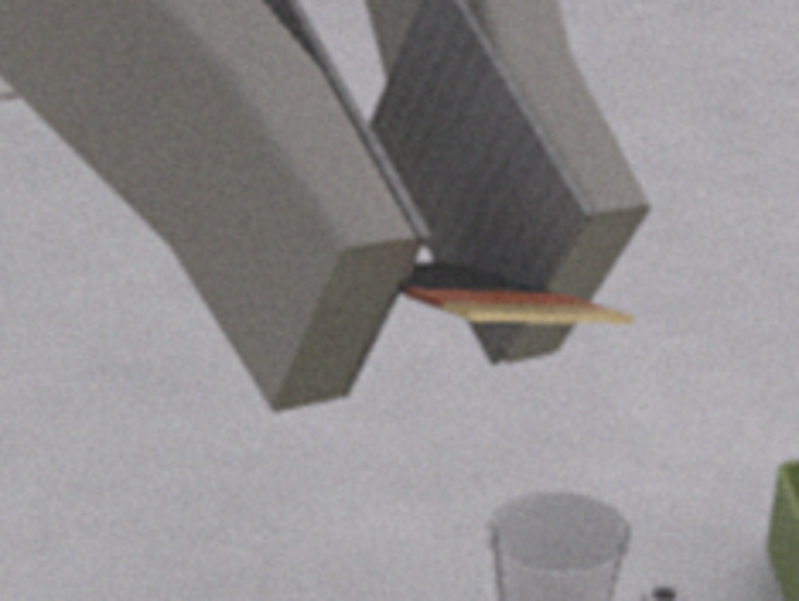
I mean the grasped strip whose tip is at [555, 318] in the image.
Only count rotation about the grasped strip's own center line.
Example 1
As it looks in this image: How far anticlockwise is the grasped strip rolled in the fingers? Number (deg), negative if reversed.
-10

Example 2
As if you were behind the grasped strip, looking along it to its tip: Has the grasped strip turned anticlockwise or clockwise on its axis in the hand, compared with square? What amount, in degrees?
10 degrees anticlockwise
